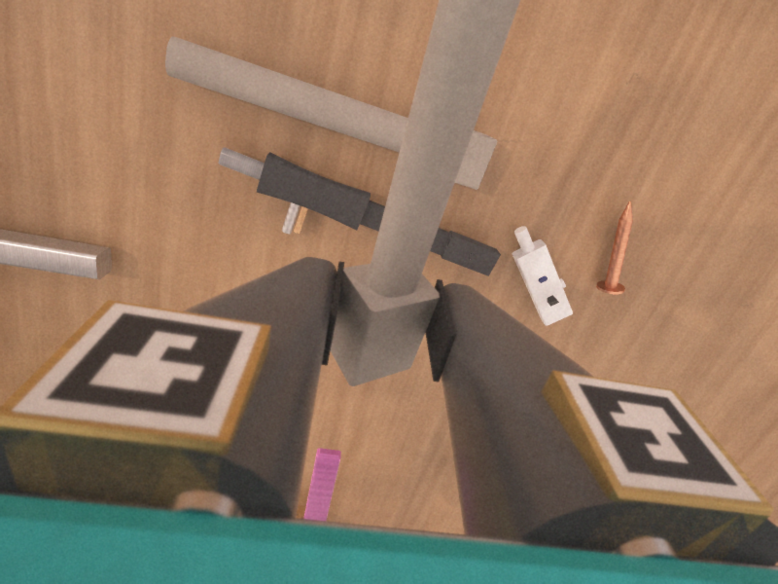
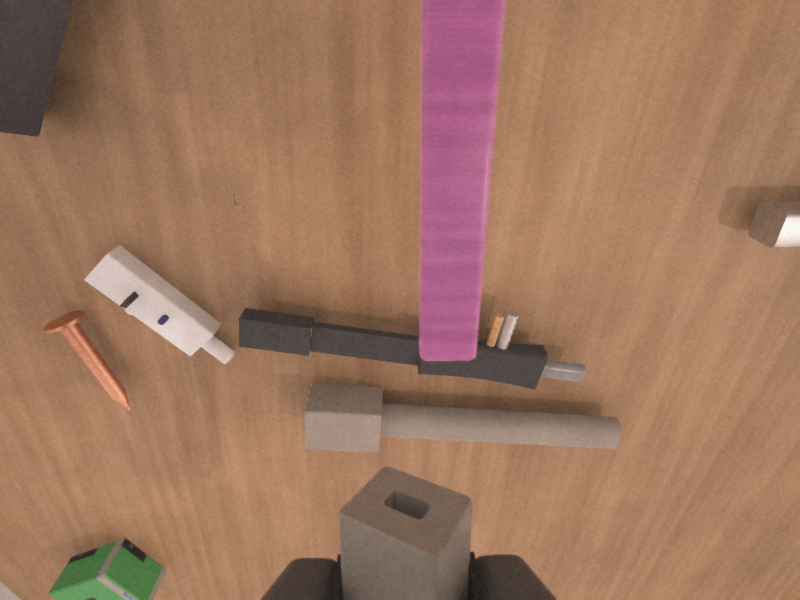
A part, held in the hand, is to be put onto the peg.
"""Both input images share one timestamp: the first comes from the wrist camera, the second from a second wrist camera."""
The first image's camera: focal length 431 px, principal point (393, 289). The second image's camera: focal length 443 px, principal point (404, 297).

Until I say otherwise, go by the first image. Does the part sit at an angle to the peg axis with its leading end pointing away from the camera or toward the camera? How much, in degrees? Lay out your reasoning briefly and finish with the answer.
If it were straight, the part would be seen about 56° from end-on
It's seen about 42° from end-on
Its tail end leans 56 - 42 = 14° toward the camera, so its leading end points away from the camera
Final answer: away, 14°
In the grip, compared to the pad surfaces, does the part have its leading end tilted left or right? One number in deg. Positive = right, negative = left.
-1
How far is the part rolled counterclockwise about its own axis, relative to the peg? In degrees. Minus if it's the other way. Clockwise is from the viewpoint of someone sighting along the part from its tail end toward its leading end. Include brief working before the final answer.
Across its leading end, its midline runs from (337, 365) to (398, 348)
Matched to the peg, that would run from (334, 350) to (403, 362)
So it's rolled about 31° counterclockwise
Final answer: 31
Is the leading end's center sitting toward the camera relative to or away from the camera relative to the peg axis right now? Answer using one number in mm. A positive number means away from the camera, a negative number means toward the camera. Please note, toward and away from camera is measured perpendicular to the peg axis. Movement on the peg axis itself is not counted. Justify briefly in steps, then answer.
The first image: leading end at (369, 356), peg at (329, 451)
The second image: leading end at (407, 504), peg at (446, 356)
Let g be the gap along the axis, d the offset away from the first image's camera, and s the offset to the right in the first image
s ≈ 4.2 mm
In the first image it looks 21.1 mm out along the axis: 0.68 g + 0.73 d - 0.02 s = 21.1
In the second image it looks 21.5 mm out along the axis: 0.81 g - 0.58 d + 0.13 s = 21.5
Solving: g = 28.0 mm, d = 3.0 mm
Final answer: 3.0
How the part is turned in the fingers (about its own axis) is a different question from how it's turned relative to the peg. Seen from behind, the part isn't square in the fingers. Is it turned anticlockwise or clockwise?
anticlockwise
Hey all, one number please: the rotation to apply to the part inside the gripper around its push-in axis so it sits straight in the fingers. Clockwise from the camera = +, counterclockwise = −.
30°
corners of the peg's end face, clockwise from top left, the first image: (320, 447), (338, 450), (338, 455), (319, 453)
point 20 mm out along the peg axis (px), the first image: (342, 388)
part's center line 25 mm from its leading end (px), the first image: (395, 270)
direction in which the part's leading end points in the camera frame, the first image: [-0.24, 0.75, 0.62]
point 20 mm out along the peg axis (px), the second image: (441, 480)
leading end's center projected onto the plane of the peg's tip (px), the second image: (405, 344)
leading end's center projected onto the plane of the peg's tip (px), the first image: (347, 446)
